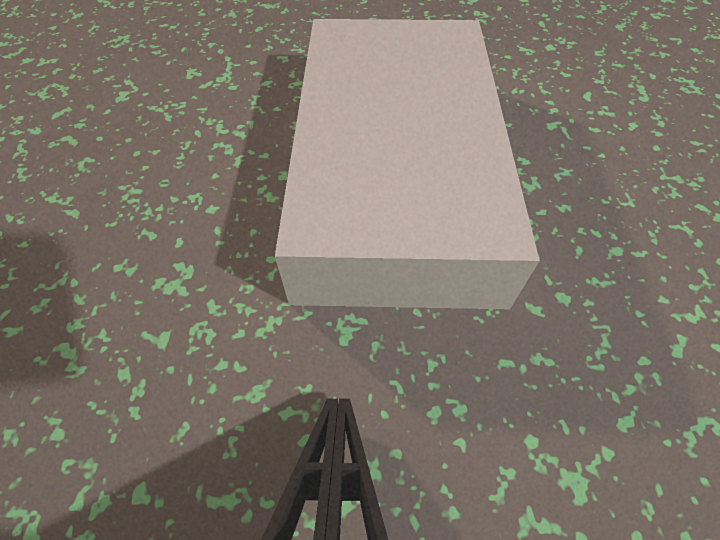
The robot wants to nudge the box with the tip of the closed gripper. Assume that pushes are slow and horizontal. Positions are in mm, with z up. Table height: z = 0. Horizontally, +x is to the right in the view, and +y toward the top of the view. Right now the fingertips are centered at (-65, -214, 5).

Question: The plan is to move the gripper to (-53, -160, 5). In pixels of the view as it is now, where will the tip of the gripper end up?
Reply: (385, 224)

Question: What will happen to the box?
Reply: It slides along with almost no turn.
